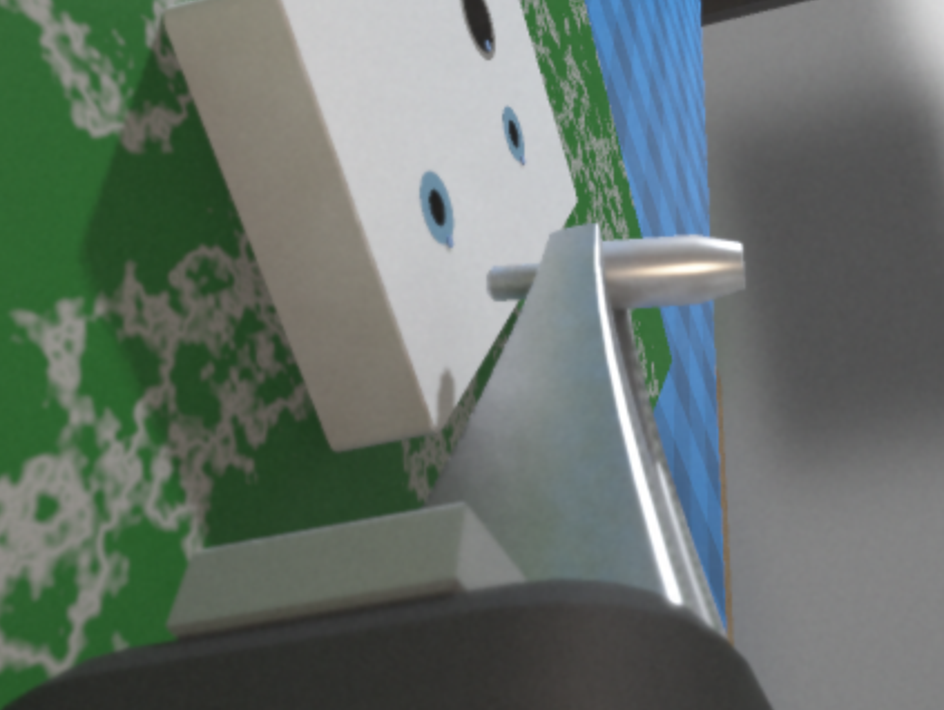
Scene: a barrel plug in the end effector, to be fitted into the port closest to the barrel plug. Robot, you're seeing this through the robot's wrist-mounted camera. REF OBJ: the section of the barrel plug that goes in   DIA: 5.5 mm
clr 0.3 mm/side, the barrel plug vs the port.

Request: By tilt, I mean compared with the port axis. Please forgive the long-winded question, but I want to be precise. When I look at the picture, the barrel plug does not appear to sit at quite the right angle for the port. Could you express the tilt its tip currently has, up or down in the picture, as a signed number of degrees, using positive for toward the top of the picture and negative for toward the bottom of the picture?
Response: +8°

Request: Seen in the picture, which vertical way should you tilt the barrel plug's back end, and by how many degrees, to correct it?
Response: Up, 8°

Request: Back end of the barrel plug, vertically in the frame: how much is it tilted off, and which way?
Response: 8°, down

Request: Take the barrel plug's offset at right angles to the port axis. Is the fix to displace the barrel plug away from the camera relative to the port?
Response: Yes

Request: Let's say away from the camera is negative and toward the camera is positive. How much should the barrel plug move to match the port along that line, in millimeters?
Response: -1.4 mm

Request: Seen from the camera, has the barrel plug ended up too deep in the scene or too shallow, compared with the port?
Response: Too shallow

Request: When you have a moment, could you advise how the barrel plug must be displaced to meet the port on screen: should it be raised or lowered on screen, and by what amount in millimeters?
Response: Raised, 13.4 mm

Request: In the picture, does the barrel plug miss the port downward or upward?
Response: It misses downward in the picture.

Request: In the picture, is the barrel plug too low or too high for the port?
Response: It's too low in the picture.

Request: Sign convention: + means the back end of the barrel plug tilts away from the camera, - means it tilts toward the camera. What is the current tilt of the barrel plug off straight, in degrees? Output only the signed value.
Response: +3
